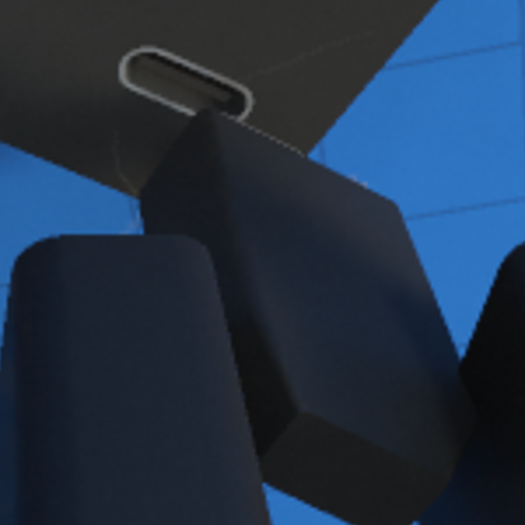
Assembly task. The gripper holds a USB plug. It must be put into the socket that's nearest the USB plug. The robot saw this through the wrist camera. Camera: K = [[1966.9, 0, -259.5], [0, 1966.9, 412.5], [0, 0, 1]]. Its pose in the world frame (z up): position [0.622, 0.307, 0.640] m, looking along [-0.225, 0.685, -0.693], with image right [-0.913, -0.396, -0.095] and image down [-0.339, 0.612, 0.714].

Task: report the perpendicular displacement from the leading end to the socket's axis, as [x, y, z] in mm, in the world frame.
[4.7, -0.3, 0.0]
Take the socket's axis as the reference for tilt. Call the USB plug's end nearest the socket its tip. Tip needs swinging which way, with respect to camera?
Toward the camera.
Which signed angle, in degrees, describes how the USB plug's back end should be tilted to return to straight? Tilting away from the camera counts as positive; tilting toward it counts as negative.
+10°
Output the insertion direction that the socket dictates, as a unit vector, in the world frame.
[0.00, 0.00, -1.00]
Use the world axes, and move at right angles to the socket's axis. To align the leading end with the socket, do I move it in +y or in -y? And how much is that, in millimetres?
-y, 0.3 mm
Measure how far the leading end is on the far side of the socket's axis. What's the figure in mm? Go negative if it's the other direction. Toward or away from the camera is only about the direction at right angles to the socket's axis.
+3.2
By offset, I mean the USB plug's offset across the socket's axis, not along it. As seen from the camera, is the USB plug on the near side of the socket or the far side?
far
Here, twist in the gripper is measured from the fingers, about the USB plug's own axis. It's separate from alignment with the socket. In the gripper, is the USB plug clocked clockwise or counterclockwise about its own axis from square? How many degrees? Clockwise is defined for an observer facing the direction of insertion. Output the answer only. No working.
Clockwise, 27 degrees
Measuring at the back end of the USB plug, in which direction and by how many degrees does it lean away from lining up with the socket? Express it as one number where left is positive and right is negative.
-4°
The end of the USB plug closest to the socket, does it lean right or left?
It leans left.
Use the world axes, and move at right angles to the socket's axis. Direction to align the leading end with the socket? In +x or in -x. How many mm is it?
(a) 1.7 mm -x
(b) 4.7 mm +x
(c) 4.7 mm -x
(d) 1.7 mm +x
b
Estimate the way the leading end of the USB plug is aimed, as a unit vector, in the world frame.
[-0.06, 0.18, -0.98]
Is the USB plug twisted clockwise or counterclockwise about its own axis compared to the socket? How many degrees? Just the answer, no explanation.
Clockwise, 2 degrees
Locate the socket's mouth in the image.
(185,86)
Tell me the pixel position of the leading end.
(250,146)
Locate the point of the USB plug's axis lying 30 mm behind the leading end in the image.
(330,417)
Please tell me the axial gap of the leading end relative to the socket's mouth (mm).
3.0 mm
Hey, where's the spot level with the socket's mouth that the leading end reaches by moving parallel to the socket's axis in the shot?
(246,118)
